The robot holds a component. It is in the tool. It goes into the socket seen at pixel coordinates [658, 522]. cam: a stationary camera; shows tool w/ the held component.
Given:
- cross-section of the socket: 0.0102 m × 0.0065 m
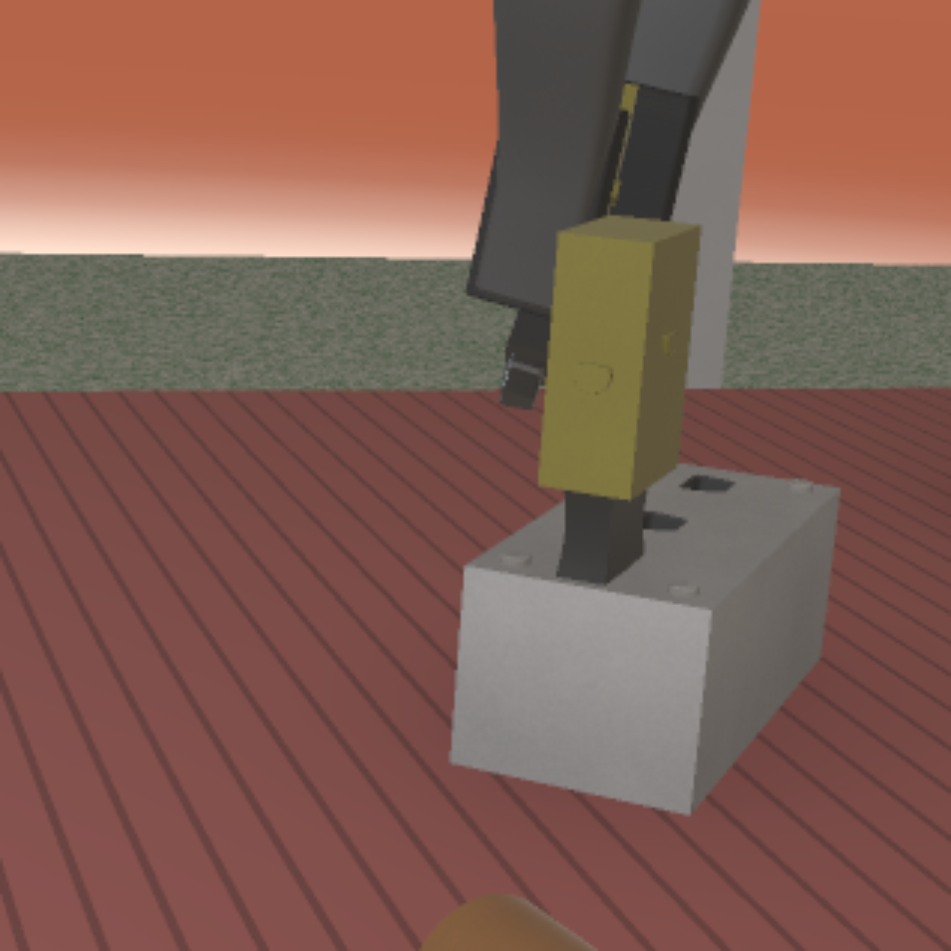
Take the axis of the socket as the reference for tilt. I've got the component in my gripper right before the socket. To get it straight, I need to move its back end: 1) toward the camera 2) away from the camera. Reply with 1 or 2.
1

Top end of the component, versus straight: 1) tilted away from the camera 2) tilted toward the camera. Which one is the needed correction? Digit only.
2

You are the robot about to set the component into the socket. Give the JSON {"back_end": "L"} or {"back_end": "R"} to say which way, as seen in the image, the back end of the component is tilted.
{"back_end": "R"}

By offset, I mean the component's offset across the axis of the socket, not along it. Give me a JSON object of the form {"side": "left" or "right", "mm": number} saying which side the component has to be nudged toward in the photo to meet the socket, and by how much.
{"side": "right", "mm": 23.9}

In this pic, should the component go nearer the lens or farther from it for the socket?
Nearer

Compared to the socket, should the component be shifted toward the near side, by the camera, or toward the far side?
Toward the near side, 30.6 mm.
